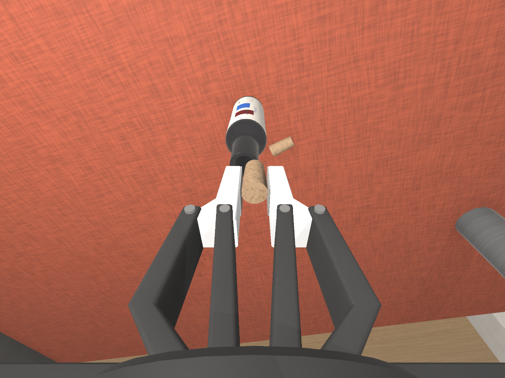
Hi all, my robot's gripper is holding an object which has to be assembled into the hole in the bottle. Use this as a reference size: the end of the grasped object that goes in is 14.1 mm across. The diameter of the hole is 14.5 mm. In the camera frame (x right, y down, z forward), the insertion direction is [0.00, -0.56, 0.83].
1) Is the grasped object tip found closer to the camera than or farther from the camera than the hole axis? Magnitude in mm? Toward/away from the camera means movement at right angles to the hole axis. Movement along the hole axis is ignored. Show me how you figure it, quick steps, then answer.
Tip at [254, 168], hole at [244, 165]
Gap along the axis ≈ 8.2 mm
Pushed straight in, it lands at [254, 162]
Its miss has a component of 3.5 px closer to the camera
Scale that way ≈ 1.29 px/mm
Offset = 3.5 / 1.29 = 2.7 mm
Answer: Closer, 2.7 mm
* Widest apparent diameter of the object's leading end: 19 px
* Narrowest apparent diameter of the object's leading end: 17 px
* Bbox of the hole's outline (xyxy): [233, 155, 254, 174]
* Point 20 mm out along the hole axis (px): [242, 180]
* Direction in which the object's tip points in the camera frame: [0.00, -0.56, 0.83]
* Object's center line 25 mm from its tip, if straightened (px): [254, 190]
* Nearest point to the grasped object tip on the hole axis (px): [243, 171]
